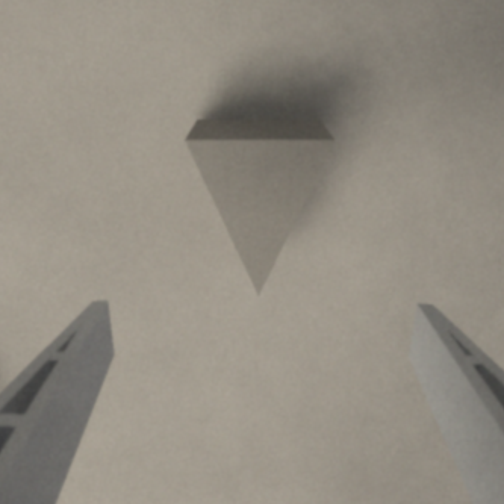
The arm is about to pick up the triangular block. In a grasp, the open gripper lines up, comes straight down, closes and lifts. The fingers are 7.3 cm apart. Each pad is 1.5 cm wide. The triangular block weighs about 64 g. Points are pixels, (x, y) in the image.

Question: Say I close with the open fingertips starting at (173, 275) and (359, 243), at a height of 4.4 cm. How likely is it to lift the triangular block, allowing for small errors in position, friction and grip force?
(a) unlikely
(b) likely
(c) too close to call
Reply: c
